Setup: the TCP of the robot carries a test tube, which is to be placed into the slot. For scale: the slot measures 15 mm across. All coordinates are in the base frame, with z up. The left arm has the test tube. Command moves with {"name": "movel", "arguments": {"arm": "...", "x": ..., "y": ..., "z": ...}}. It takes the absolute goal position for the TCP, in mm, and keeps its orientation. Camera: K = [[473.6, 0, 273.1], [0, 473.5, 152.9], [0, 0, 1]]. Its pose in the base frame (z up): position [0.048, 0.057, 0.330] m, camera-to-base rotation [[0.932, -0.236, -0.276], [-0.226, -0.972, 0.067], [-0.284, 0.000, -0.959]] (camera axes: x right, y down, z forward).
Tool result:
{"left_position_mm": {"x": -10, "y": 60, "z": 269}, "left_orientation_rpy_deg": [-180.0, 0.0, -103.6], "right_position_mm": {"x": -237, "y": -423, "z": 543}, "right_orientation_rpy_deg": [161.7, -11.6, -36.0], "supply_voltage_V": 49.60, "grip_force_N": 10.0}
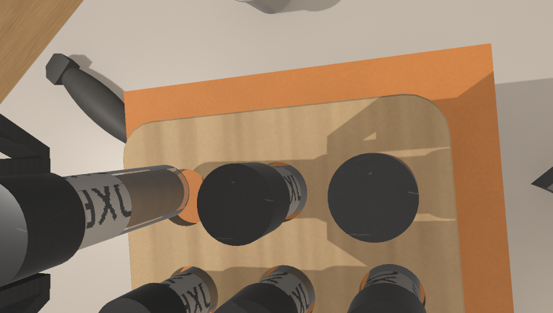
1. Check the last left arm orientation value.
[-180.0, 0.0, -103.6]
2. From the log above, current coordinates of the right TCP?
{"x": -237, "y": -423, "z": 543}
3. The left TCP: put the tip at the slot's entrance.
{"name": "movel", "arguments": {"arm": "left", "x": -10, "y": 58, "z": 260}}
